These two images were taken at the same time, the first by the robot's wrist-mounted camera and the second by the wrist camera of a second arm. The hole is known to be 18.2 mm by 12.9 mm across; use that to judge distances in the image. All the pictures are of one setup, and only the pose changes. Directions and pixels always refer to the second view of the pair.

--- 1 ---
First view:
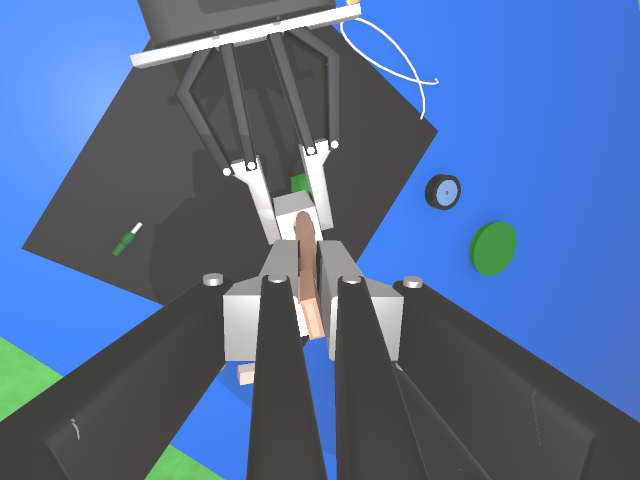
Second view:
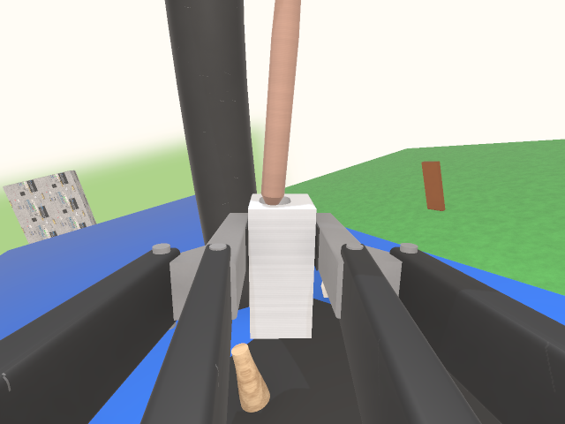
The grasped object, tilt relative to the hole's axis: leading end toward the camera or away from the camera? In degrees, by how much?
7° away
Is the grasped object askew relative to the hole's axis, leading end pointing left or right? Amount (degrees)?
4° left
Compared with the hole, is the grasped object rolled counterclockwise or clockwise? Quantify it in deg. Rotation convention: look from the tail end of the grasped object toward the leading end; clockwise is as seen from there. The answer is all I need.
1° clockwise
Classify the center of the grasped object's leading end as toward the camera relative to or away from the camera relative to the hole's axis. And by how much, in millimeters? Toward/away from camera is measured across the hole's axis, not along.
6.0 mm toward
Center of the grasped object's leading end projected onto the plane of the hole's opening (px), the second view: (272, 203)
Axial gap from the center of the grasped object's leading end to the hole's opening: 0.7 mm

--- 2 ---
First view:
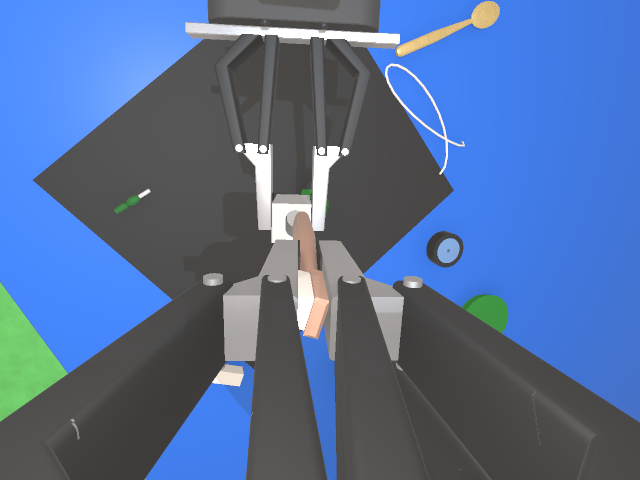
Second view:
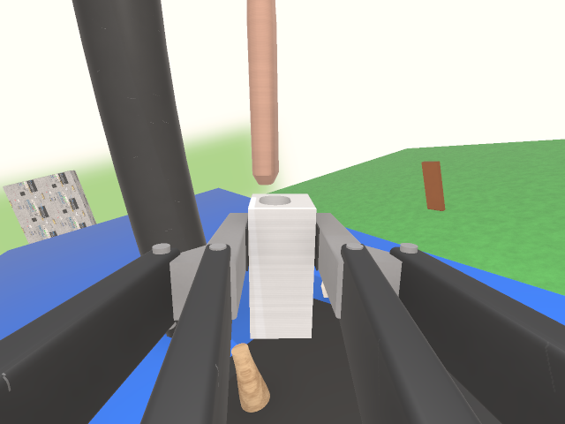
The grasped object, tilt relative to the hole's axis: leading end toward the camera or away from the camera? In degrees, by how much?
0°
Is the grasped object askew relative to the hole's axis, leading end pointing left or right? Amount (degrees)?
1° right
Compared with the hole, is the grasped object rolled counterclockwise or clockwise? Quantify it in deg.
15° clockwise
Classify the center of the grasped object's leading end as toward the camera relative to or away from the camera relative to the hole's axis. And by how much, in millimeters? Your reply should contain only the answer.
3.1 mm toward
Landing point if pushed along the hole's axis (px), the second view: (266, 201)
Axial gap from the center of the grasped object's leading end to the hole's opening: 7.5 mm

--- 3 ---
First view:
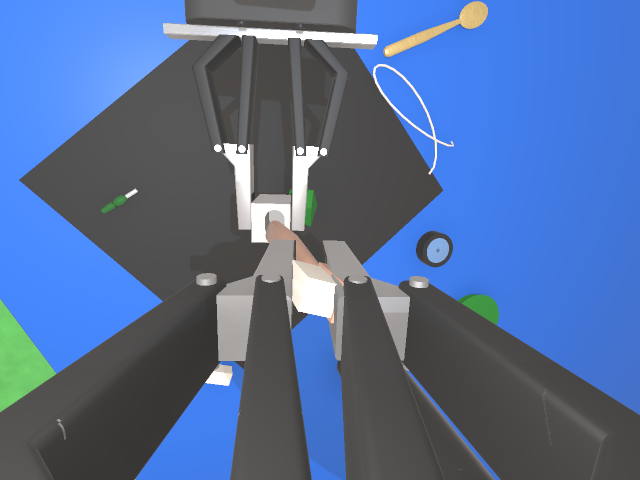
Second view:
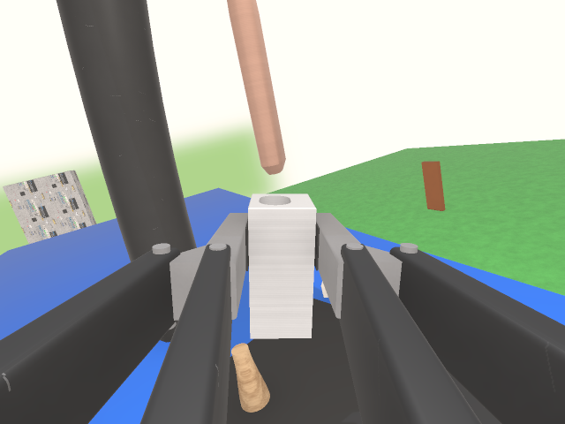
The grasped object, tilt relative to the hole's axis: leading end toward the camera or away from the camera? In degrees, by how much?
4° away
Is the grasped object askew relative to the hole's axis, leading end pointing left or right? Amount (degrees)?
11° right
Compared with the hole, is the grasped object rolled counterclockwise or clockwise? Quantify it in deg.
16° clockwise
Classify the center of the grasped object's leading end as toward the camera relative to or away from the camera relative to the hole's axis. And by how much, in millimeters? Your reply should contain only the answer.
2.5 mm away
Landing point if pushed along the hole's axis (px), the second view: (275, 198)
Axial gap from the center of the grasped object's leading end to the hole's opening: 11.3 mm

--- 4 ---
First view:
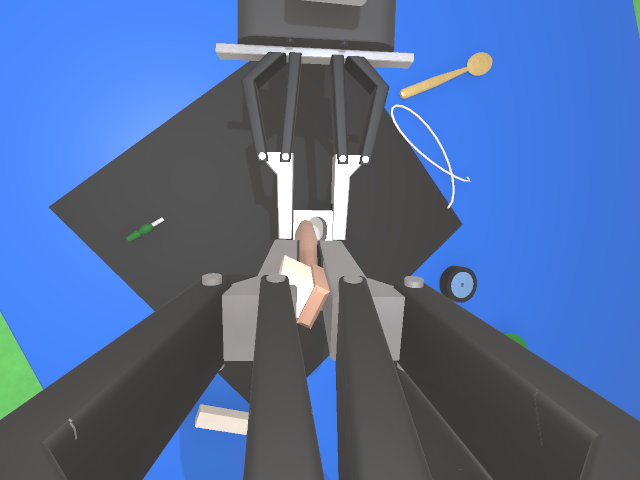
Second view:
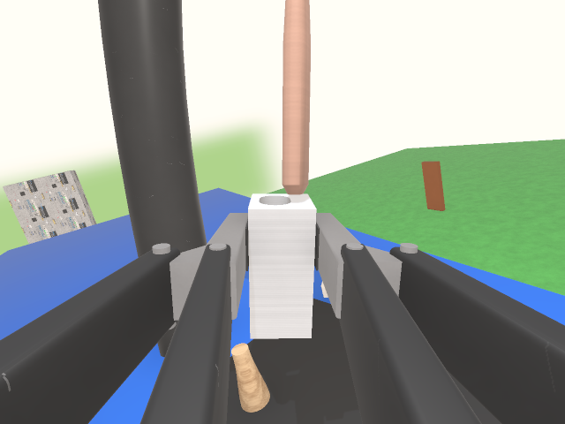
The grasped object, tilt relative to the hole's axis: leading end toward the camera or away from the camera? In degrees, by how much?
6° toward
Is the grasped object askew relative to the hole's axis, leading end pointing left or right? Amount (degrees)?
0°
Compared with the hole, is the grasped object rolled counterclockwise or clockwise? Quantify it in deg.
25° clockwise
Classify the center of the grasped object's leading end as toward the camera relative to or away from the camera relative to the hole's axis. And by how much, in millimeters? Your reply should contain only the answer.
0.0 mm
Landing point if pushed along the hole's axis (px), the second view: (295, 200)
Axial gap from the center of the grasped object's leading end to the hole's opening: 2.7 mm
